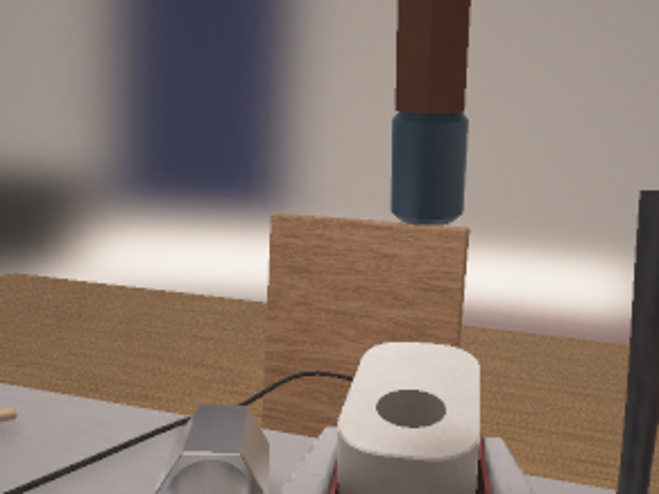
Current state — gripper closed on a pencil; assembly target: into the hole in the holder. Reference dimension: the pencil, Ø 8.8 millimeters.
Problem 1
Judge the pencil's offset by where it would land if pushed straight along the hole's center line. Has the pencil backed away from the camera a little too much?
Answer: No
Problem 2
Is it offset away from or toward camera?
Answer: Toward
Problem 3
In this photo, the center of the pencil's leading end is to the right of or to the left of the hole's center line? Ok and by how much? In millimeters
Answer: right, 1.2 mm
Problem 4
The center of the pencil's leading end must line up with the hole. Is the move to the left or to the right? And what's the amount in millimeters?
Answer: left, 1.2 mm
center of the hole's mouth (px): [411, 407]
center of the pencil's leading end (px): [426, 218]
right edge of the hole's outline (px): [446, 409]
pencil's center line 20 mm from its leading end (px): [433, 44]
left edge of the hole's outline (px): [376, 405]
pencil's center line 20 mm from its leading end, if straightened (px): [433, 44]
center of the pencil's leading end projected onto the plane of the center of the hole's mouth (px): [418, 422]
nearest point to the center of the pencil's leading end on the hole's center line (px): [417, 210]
